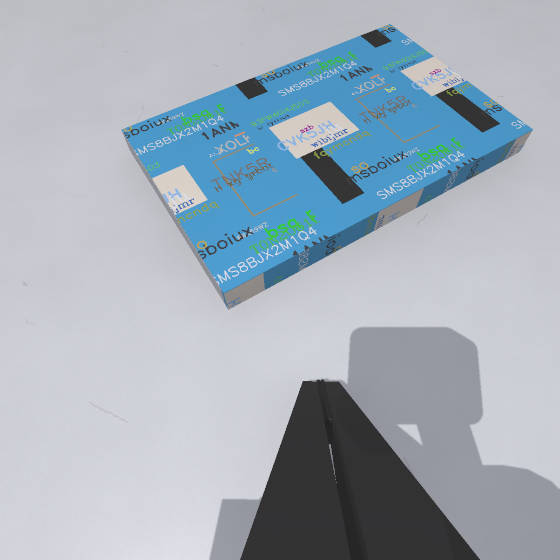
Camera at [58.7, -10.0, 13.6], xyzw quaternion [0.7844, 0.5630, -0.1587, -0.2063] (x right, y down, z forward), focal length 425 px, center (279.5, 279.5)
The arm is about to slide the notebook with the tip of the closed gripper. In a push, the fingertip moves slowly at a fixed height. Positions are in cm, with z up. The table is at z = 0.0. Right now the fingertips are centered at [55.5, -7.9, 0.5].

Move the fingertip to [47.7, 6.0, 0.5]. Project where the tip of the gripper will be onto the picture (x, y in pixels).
[547, 124]

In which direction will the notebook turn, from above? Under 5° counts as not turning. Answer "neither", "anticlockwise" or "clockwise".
neither
